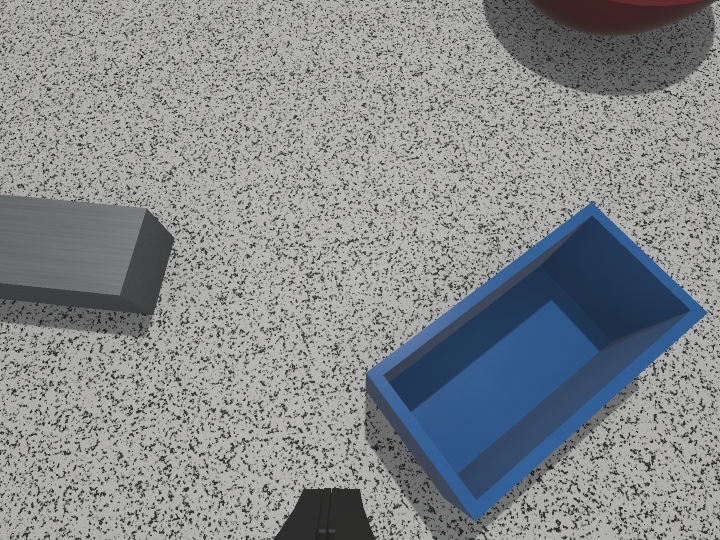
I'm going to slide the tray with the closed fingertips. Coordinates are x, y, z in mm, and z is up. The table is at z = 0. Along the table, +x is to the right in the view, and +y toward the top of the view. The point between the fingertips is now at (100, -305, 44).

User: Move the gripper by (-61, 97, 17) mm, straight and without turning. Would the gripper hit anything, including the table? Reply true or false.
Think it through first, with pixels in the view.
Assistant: Path of the gripper's tip: (332, 502) to (167, 211)
Height above the table: 44 mm to 60 mm
Nothing is in the way.
Answer: false

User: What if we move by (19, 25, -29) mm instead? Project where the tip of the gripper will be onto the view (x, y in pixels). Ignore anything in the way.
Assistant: (384, 422)
